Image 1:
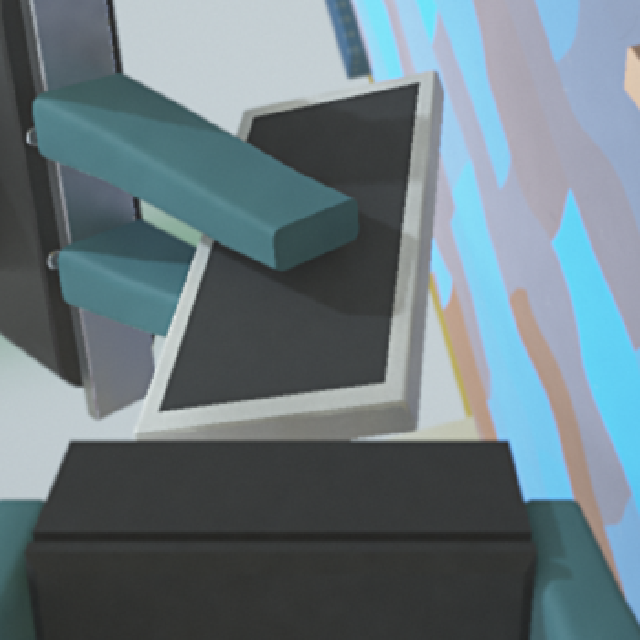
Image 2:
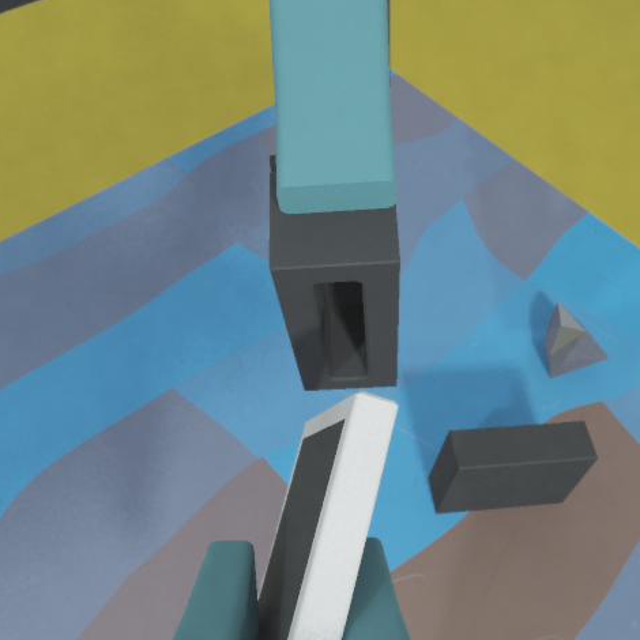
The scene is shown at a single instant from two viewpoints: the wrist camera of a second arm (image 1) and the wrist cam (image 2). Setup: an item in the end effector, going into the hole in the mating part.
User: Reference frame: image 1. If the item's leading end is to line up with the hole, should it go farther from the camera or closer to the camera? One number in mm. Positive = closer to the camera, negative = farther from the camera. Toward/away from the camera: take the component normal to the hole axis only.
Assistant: 0.5
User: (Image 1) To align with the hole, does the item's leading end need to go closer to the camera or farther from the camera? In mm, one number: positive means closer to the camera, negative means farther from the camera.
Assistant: 0.5
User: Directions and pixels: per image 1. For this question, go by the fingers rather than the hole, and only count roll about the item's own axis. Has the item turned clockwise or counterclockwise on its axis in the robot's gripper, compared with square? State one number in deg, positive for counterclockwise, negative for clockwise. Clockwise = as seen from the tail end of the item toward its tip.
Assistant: -13
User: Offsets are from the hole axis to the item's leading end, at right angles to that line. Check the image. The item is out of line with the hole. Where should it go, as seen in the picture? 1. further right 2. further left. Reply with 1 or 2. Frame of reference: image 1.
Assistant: 1
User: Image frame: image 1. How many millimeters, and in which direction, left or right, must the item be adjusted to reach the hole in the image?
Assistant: 4.4 mm, right
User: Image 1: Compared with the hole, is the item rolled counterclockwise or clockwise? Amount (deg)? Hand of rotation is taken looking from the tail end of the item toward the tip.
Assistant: 17 degrees clockwise
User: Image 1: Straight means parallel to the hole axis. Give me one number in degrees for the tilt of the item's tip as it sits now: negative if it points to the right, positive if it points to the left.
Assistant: +5°
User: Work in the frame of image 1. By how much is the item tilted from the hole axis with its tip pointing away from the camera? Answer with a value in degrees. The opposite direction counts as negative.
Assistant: 18
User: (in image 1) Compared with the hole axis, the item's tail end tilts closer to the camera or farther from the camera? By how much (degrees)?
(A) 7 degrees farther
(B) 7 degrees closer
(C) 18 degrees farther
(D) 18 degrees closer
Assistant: D
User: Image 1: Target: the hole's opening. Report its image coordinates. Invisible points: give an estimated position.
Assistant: (291, 503)
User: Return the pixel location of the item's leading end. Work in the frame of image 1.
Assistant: (271, 435)
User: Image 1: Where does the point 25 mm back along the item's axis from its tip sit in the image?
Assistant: (292, 333)
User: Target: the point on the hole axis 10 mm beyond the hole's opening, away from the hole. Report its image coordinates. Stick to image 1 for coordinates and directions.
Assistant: (293, 465)
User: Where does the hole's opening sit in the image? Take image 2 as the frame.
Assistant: (343, 338)
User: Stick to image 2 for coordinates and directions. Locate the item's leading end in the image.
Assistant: (346, 412)
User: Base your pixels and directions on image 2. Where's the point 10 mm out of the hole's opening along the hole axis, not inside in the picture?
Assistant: (345, 379)
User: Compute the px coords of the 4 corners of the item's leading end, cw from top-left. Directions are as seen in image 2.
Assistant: (308, 420), (360, 390), (396, 401), (335, 428)
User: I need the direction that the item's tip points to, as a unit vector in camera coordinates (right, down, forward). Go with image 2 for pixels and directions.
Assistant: [0.26, -0.92, 0.30]
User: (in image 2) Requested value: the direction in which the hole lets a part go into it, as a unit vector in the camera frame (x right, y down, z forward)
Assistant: [-0.03, -0.90, 0.44]
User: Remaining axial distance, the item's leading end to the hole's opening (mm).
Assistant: 19.0 mm
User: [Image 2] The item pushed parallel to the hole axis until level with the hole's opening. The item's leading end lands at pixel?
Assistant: (343, 330)
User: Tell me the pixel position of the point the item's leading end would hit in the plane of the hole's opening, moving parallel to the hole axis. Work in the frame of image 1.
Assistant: (263, 503)
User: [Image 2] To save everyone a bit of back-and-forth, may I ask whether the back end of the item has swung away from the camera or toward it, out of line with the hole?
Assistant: Away
